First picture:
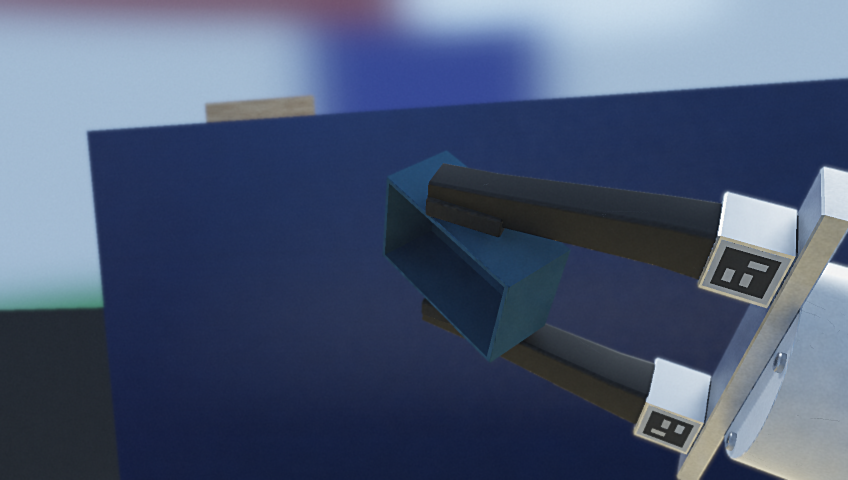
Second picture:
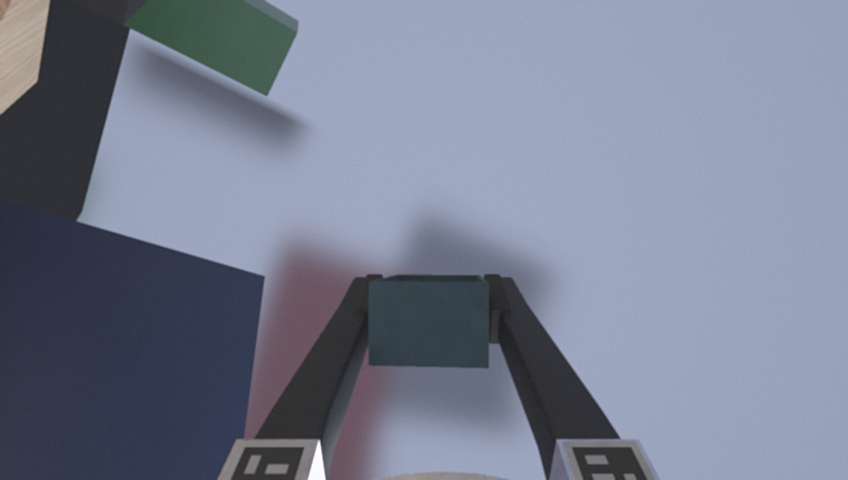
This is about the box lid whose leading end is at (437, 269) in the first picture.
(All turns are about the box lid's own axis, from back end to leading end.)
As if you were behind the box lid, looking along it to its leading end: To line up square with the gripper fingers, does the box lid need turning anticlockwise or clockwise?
clockwise
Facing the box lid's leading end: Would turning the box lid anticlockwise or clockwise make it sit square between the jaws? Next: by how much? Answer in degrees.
4.3 deg anticlockwise
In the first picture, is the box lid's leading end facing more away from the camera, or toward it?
toward
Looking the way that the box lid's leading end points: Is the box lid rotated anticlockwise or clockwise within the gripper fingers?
anticlockwise
